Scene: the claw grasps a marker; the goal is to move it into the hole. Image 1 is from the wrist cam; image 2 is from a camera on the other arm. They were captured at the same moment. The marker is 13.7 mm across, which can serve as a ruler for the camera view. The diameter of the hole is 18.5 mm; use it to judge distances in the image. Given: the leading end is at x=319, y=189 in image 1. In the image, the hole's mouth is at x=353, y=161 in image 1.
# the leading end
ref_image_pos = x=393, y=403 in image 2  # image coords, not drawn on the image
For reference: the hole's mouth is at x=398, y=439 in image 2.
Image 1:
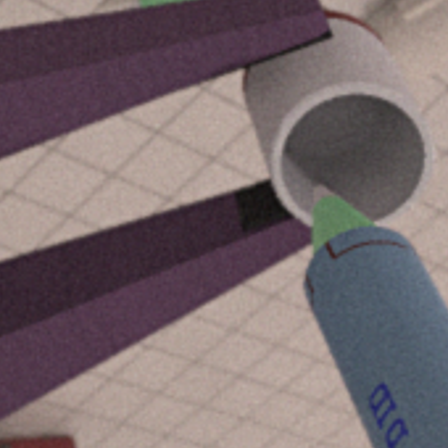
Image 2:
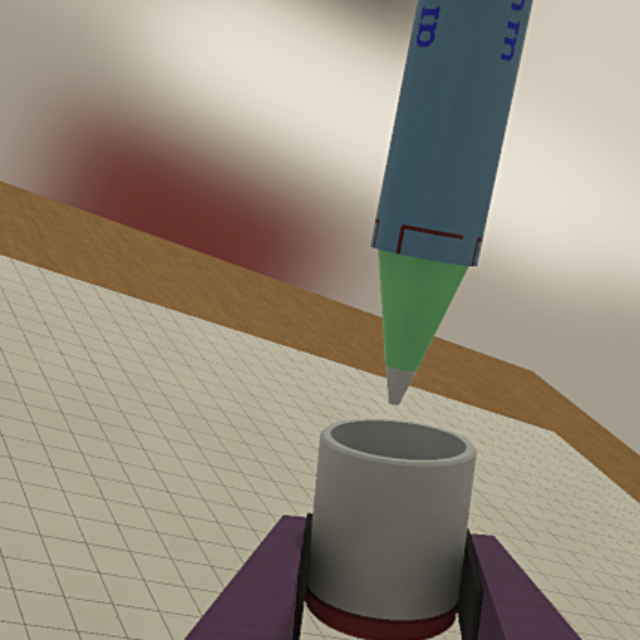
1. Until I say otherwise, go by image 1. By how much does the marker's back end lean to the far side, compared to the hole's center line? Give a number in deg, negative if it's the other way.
5
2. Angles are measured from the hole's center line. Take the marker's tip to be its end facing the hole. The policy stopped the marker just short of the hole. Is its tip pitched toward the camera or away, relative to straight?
Its tip is pitched toward the camera.
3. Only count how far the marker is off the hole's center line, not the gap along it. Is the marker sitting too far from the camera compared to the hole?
No
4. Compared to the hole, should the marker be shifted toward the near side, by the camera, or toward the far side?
Toward the far side, 1.4 mm.
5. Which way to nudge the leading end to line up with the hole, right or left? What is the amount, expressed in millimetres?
right, 5.3 mm
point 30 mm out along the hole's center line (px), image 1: x=405, y=281
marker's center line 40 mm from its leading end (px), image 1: x=417, y=386
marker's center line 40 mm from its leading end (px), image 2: x=456, y=89
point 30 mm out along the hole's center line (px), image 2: x=422, y=216
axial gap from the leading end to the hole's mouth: 6.1 mm
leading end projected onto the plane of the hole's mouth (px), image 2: x=388, y=449
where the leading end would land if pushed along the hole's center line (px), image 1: x=310, y=167
